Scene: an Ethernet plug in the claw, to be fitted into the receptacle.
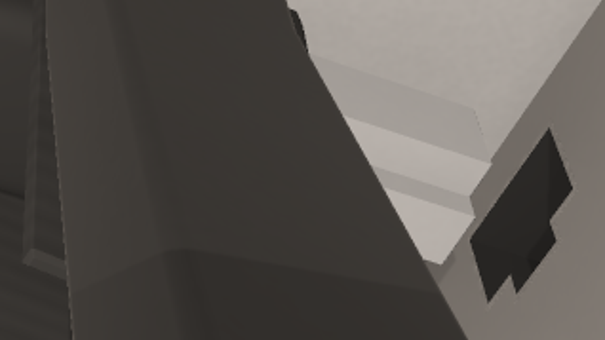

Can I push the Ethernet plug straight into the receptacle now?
Yes. It's lined up and straight, so slide it straight in.
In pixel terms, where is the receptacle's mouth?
(519, 215)
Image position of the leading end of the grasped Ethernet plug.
(447, 192)
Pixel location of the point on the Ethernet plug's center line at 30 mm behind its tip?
(79, 73)
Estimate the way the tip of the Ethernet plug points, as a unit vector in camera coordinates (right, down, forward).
[0.93, 0.31, 0.21]
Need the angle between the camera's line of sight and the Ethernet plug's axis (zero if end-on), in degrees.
64.0°
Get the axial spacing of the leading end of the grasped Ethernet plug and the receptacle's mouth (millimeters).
6.2 mm
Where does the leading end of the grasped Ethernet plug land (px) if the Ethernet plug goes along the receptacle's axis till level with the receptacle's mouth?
(519, 216)
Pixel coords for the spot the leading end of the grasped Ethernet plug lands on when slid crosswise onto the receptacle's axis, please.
(446, 192)
